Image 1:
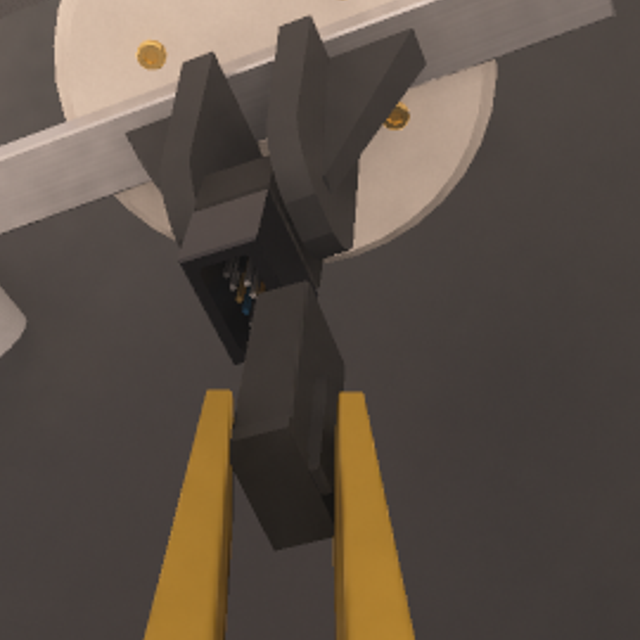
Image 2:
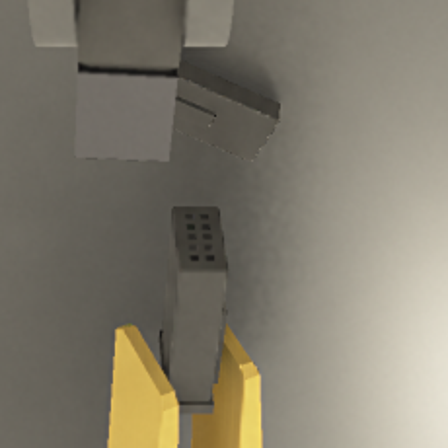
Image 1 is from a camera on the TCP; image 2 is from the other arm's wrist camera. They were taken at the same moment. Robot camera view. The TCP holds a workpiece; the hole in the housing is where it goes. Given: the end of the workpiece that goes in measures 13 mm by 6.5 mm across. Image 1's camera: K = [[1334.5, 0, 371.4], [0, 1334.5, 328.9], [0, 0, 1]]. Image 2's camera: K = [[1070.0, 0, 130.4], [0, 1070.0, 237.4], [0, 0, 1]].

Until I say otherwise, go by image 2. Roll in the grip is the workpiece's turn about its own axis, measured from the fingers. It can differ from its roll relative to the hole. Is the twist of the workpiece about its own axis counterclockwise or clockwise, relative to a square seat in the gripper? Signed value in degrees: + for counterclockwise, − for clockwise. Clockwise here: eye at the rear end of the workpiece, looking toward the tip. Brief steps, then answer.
Across its tip, its midline runs from (174, 236) to (223, 236)
Square in the fingers, that would run from (177, 243) to (221, 230)
So it's rolled about 22° counterclockwise
Final answer: +22
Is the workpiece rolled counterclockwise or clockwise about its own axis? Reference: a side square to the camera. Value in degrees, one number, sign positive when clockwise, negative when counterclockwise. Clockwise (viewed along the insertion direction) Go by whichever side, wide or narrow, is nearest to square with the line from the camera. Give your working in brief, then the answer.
Across its tip, its midline runs from (174, 236) to (223, 236)
Square to the camera, that would run from (175, 234) to (224, 239)
So it's rolled about 9° clockwise
Final answer: +9
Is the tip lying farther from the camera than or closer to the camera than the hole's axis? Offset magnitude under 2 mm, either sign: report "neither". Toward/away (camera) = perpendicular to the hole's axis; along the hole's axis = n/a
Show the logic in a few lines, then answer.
Image 2: tip at (199, 236), hole at (122, 117)
Image 1: tip at (301, 331), hole at (244, 304)
Let g be the gap along the axis, d the offset away from image 2's camera, and s the offset to the right in image 2
s ≈ 11.4 mm
In image 2 it looks 14.9 mm out along the axis: 0.8 g - 0.59 d + 0.03 s = 14.9
In image 1 it looks 1.6 mm out along the axis: 0.57 g + 0.63 d - 0.53 s = 1.6
Solving: g = 16.3 mm, d = -2.6 mm
Final answer: closer
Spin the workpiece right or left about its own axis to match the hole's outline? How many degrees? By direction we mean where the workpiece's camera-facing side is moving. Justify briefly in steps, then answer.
Across its tip, its midline runs from (174, 236) to (223, 236)
Matched to the hole, that would run from (174, 236) to (224, 237)
So it's rolled about 2° right
Final answer: left, 2 deg
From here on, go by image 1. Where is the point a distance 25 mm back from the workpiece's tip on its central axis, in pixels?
(283, 471)
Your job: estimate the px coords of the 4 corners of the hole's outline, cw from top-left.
(197, 269), (248, 253), (291, 337), (241, 352)
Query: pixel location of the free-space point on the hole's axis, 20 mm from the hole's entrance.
(222, 399)
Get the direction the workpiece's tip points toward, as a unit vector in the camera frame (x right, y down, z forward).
[0.03, -0.56, 0.83]
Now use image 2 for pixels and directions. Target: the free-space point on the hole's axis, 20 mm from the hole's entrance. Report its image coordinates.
(114, 235)
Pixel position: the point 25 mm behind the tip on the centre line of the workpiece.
(186, 361)
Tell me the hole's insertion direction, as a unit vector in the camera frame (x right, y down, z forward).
[0.06, -0.73, -0.68]
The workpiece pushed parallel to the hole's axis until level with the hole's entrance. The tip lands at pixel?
(213, 139)
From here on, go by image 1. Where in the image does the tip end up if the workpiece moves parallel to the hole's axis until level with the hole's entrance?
(314, 257)
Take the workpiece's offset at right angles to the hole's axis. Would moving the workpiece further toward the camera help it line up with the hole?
No
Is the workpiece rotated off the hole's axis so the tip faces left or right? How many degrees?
left, 1 deg
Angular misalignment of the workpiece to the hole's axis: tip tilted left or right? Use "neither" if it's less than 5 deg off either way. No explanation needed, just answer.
neither
